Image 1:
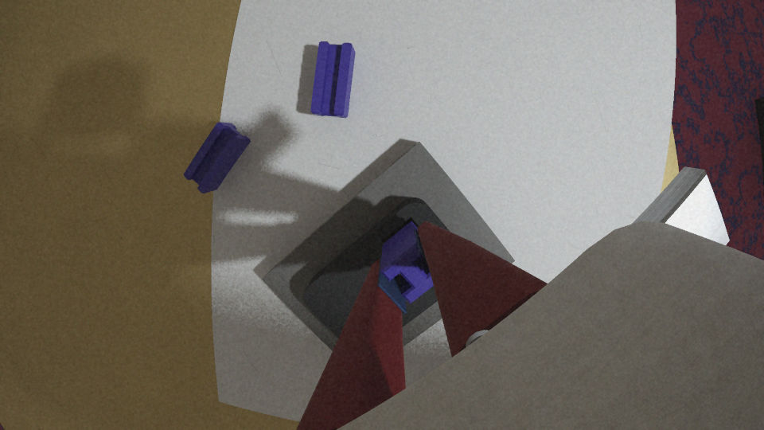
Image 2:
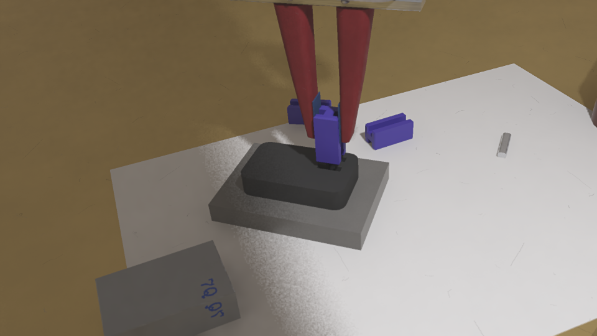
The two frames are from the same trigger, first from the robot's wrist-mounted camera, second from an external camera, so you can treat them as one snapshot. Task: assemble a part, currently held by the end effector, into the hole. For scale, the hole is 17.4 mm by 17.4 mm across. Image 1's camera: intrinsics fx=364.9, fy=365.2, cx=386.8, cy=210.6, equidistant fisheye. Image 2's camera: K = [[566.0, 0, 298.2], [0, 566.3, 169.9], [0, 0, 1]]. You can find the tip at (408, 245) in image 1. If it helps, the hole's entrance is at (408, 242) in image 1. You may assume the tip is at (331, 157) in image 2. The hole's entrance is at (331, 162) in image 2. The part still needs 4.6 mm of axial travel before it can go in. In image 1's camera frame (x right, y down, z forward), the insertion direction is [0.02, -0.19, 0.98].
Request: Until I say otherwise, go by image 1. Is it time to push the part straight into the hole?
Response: Yes. It's lined up and straight, so slide it straight in.
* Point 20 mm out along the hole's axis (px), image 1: (410, 255)
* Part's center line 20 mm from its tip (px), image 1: (410, 259)
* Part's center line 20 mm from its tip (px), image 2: (330, 134)
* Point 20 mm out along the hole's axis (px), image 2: (330, 139)
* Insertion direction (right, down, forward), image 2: [0.08, 0.80, 0.59]
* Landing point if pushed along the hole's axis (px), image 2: (331, 162)
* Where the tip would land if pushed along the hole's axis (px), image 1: (408, 243)
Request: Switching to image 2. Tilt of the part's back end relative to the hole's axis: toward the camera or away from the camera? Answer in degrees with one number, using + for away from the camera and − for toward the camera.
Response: 0
